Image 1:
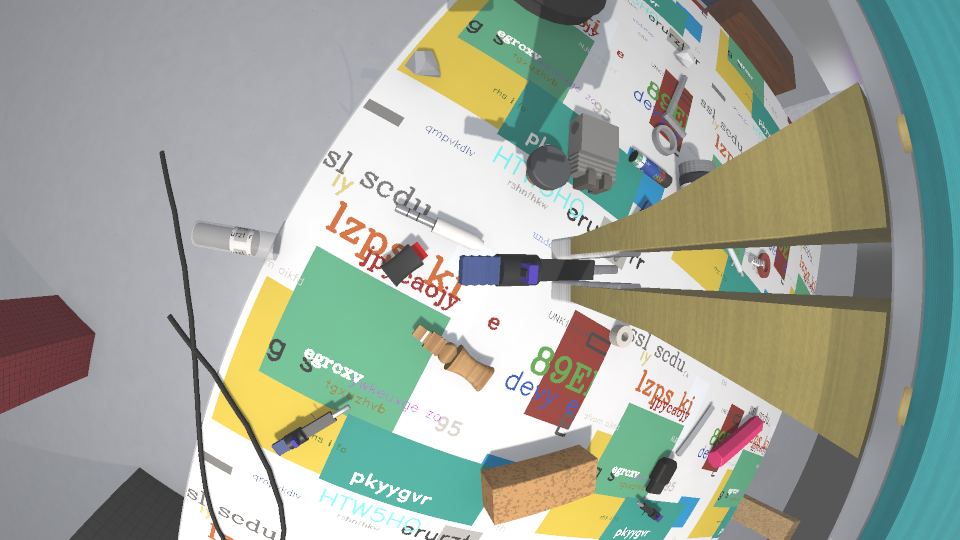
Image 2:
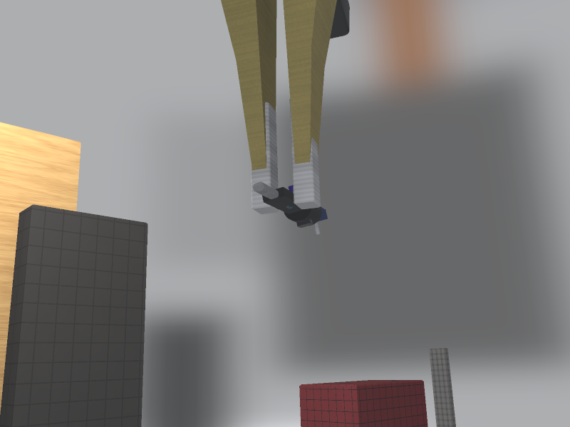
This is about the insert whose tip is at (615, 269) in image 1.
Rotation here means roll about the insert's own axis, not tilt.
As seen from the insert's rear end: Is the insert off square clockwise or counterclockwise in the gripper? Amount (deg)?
9° clockwise
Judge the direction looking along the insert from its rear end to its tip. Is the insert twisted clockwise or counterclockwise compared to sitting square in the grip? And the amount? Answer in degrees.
9° clockwise
